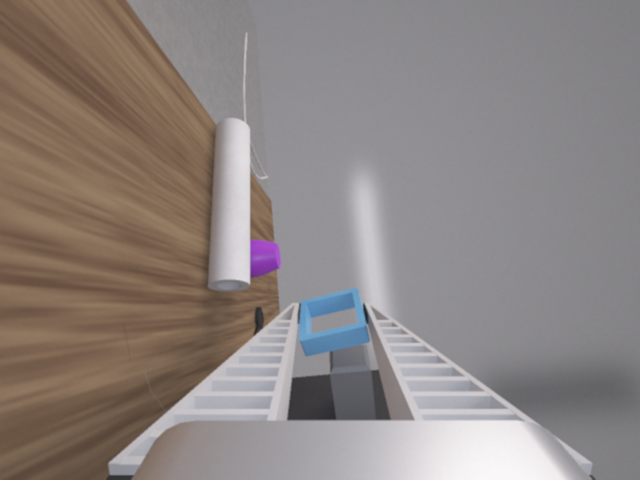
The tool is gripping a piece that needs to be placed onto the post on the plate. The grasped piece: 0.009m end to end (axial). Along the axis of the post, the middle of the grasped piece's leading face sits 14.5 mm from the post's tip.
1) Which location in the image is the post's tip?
(348, 355)
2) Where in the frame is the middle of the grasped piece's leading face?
(335, 327)
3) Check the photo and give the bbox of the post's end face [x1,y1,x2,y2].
[332, 344, 366, 367]
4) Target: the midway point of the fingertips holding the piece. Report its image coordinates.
(331, 307)
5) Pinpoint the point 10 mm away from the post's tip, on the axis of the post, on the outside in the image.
(346, 337)
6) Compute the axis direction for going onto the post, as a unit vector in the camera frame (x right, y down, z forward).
[0.13, 0.94, 0.32]
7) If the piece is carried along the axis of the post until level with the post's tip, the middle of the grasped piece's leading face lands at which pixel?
(338, 353)
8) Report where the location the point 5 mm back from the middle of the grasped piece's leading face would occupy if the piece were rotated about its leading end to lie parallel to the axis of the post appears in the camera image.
(334, 318)
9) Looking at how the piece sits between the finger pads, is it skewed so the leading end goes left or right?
right
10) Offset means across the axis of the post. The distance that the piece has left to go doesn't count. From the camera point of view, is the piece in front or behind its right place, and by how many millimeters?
Behind, 2.2 mm
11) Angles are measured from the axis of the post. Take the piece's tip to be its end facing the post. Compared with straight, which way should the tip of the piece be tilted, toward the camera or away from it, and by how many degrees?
Toward the camera, 7°
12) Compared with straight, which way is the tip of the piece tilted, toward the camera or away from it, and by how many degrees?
Away from the camera, 7°
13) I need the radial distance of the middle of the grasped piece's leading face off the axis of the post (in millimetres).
5.2 mm
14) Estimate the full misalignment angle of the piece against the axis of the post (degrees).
10°
